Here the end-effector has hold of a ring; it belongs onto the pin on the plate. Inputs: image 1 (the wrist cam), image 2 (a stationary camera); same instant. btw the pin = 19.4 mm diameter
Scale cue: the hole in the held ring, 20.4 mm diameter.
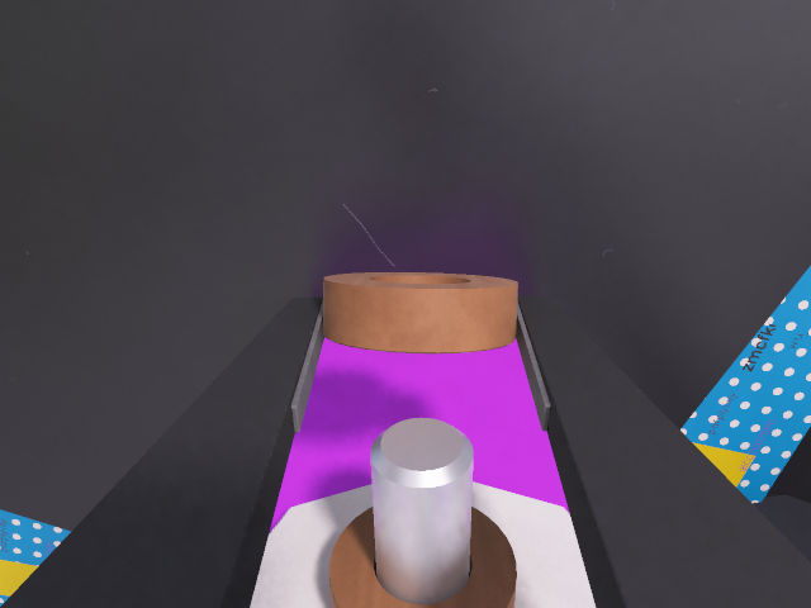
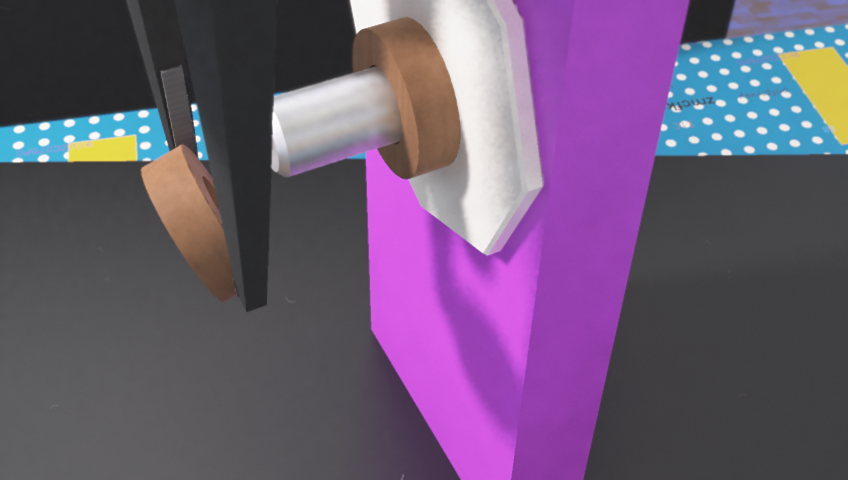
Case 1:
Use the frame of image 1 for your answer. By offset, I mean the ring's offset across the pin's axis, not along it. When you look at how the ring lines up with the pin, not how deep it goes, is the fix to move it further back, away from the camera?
No
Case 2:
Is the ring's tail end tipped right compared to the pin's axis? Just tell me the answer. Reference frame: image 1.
Yes
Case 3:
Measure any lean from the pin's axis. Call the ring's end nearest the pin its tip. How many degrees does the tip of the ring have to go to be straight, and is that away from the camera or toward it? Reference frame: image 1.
20°, away from the camera
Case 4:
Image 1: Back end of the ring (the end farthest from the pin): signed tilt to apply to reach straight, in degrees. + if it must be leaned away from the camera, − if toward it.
-20°
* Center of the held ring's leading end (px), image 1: [419, 335]
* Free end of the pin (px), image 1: [421, 442]
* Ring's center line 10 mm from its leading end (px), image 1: [420, 285]
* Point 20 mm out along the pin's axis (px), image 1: [421, 350]
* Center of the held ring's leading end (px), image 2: [224, 211]
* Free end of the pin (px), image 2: [266, 141]
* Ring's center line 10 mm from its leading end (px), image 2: [189, 232]
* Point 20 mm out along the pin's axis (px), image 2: [186, 166]
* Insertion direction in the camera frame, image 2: [0.89, -0.32, 0.32]
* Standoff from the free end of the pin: 12.9 mm
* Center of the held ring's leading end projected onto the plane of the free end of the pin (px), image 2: [273, 195]
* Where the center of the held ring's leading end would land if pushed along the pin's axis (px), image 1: [419, 388]
